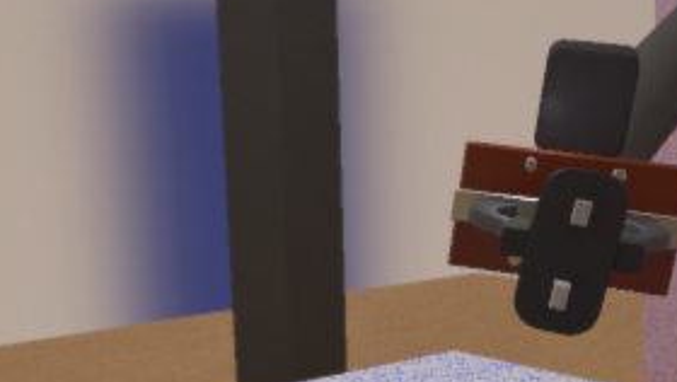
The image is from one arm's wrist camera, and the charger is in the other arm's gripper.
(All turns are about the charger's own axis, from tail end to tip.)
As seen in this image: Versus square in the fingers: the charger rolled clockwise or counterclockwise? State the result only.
clockwise
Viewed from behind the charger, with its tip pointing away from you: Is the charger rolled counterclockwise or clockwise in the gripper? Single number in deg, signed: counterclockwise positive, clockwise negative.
4
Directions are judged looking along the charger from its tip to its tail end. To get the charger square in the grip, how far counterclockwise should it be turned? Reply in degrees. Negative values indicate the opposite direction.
4
